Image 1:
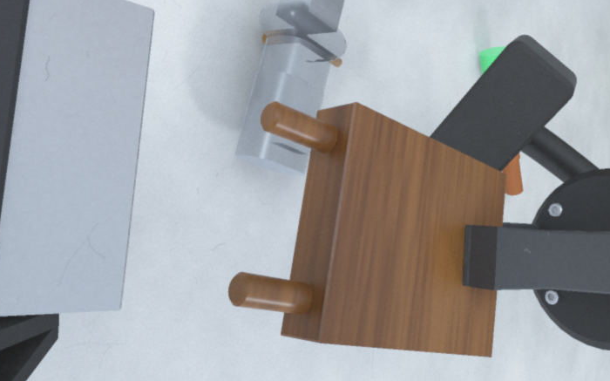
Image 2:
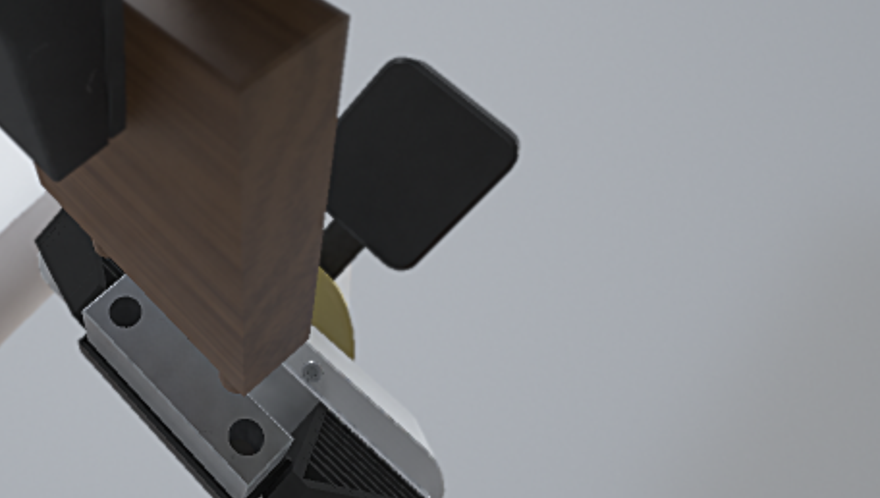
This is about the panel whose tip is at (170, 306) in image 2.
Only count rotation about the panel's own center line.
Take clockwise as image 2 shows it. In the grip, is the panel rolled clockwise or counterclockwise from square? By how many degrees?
3° clockwise
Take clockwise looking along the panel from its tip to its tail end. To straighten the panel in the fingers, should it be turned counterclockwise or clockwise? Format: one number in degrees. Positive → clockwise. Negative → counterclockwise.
3
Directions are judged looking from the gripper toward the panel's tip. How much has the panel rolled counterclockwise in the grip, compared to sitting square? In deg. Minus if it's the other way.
-3
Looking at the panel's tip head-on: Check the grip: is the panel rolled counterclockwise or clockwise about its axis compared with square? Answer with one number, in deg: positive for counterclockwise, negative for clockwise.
3
